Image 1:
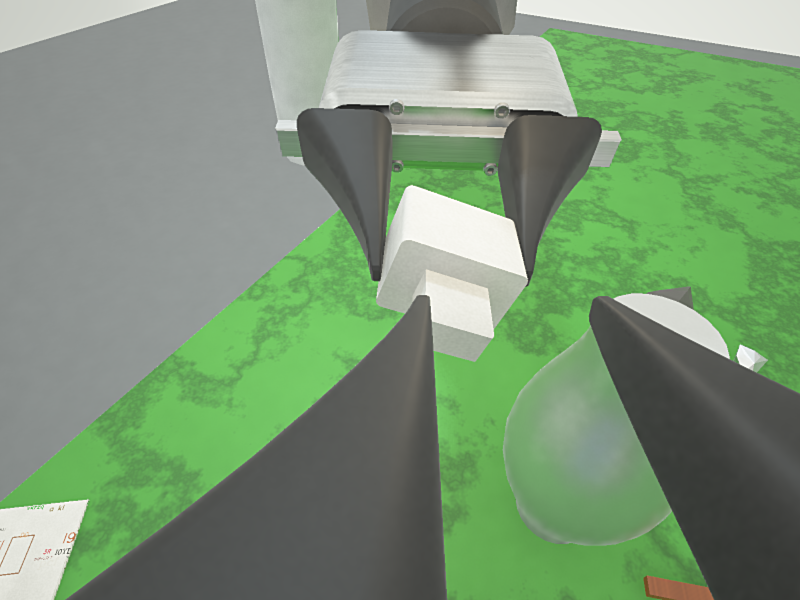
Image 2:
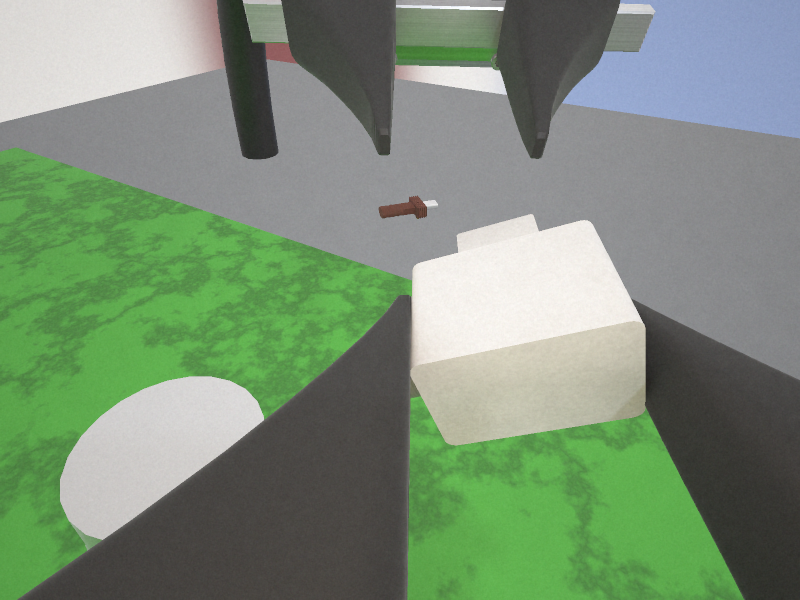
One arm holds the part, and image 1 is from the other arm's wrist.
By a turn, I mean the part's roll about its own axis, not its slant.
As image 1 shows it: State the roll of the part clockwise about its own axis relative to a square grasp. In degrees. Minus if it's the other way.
19
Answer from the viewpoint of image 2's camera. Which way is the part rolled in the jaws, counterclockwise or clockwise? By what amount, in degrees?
Counterclockwise, 19°
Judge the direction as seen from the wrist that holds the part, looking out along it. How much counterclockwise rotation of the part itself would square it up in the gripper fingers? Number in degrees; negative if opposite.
-19
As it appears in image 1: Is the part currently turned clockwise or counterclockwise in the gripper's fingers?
Clockwise
